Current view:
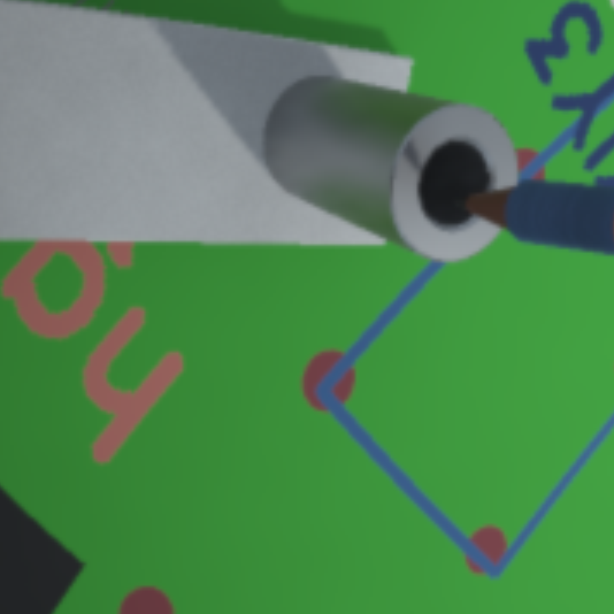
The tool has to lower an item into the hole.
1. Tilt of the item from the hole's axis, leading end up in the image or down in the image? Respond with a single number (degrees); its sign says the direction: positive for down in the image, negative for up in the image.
7.2

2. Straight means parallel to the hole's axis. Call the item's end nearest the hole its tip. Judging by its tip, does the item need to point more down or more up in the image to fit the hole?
up

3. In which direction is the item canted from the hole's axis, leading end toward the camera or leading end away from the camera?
Toward

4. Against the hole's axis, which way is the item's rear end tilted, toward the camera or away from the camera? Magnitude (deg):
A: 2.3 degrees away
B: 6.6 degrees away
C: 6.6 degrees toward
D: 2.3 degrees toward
B

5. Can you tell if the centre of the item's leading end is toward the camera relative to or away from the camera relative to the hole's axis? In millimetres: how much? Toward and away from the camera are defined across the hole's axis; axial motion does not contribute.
Toward, 2.1 mm

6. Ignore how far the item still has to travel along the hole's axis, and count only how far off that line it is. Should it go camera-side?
No.

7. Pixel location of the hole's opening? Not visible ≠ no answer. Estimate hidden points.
[457, 184]

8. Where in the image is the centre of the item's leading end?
[456, 202]

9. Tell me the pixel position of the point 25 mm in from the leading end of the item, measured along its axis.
[588, 218]

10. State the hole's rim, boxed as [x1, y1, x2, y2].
[422, 141, 491, 226]

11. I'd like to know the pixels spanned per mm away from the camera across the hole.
6.1

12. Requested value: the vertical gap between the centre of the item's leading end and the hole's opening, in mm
4.3 mm

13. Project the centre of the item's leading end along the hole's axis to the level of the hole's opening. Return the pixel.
[440, 196]

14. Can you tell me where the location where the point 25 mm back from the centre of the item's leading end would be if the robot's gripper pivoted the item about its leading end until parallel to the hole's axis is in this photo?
[564, 239]
